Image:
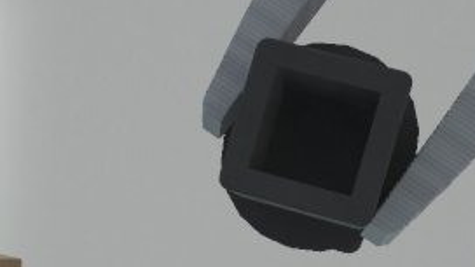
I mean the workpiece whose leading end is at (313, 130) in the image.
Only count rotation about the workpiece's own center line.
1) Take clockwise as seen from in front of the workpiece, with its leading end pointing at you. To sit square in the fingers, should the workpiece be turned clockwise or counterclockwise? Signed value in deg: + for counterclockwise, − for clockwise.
-19
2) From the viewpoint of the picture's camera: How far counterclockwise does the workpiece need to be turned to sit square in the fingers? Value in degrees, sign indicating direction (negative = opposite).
-19
